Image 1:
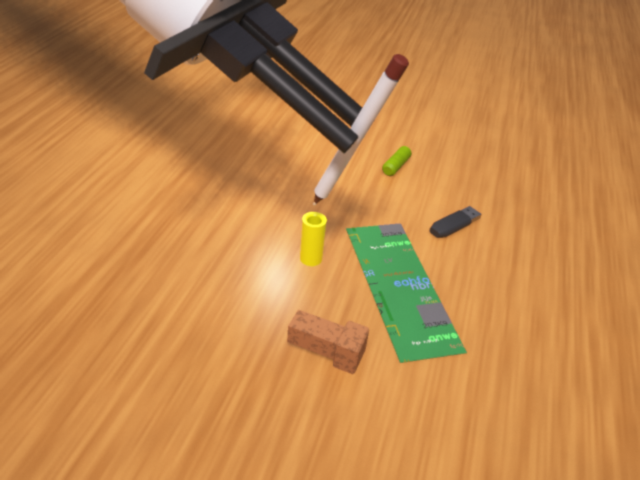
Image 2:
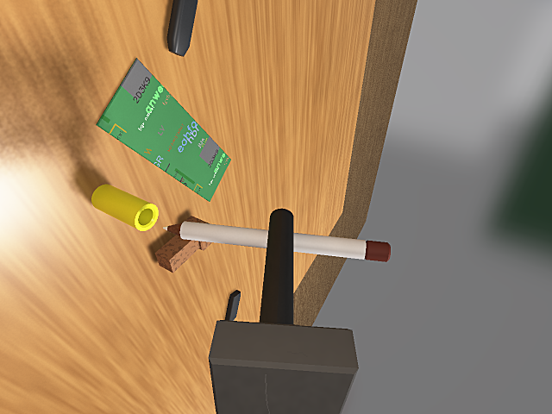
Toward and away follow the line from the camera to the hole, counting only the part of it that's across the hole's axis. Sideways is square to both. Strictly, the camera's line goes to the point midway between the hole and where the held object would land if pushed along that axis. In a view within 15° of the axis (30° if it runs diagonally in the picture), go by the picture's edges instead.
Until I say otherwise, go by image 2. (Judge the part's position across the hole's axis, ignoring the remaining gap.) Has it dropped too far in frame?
Yes
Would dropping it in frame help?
No
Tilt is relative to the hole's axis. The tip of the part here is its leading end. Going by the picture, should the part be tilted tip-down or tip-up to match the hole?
tip-up
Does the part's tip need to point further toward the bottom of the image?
No
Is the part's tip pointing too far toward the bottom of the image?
Yes
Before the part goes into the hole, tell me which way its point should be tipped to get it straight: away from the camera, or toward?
Away
